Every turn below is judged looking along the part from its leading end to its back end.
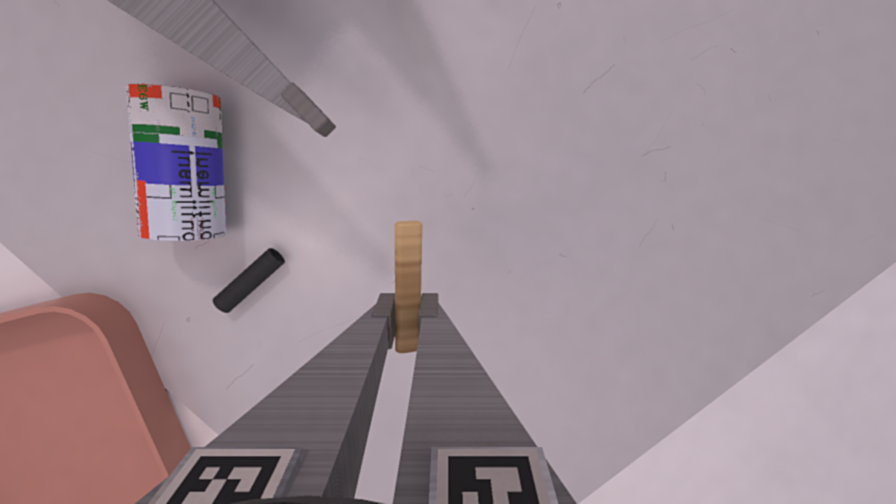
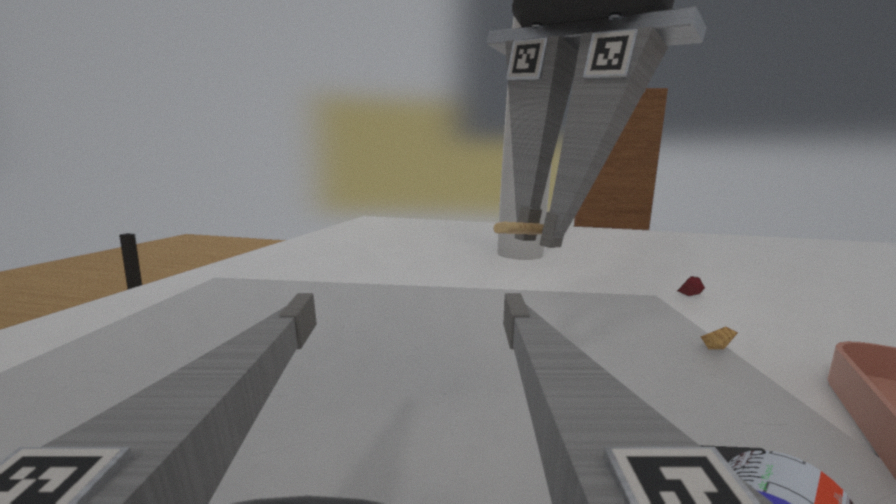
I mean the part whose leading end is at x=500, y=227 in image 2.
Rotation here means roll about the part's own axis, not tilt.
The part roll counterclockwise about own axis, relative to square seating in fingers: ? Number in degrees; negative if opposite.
19.0
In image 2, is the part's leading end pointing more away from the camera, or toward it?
Toward
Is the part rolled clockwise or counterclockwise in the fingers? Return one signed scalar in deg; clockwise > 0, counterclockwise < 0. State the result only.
-19.0
